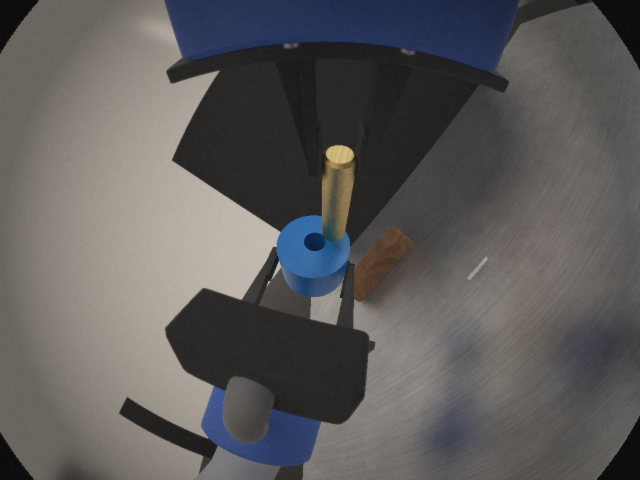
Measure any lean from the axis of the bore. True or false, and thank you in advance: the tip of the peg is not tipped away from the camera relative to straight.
False
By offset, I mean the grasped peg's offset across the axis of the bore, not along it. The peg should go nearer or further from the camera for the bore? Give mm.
Nearer, 3 mm.
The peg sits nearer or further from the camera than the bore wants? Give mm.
Further, 3 mm.
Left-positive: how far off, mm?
-14 mm
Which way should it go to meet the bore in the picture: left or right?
Left
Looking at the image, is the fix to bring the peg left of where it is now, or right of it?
The fix is to bring it left.
